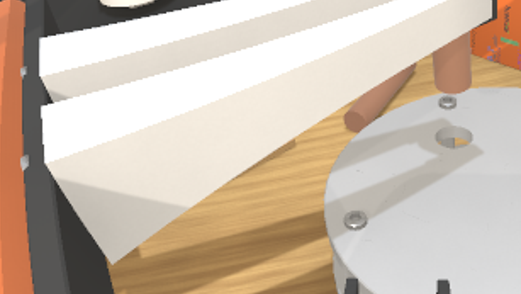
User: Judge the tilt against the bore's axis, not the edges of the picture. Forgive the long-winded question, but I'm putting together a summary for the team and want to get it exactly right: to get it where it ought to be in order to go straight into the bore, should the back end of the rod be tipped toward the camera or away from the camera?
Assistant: Away

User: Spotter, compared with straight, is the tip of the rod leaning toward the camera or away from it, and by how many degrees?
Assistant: Away from the camera, 6.9°

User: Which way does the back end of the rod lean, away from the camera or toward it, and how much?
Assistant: Toward the camera, 6.9 degrees.

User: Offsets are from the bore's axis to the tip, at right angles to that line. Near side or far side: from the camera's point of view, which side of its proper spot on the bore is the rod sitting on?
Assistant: Near side
